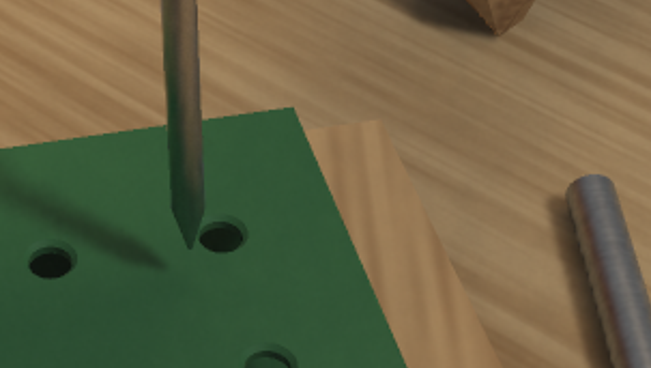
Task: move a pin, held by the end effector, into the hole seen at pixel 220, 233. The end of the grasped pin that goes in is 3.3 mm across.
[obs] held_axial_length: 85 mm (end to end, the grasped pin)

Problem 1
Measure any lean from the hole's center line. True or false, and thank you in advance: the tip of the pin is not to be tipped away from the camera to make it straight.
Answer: False
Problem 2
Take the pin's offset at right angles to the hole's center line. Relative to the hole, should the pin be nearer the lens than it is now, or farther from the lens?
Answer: Farther
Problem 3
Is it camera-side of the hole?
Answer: Yes.
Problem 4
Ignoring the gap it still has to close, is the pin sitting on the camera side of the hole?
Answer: Yes
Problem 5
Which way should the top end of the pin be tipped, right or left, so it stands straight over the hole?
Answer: It should be tipped right.
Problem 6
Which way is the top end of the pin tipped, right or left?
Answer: It's tipped left.
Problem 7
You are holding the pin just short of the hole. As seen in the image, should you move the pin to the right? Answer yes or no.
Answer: Yes
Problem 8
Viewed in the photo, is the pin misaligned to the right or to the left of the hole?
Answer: Left
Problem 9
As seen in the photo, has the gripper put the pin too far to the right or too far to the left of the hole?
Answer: It has put it too far to the left.
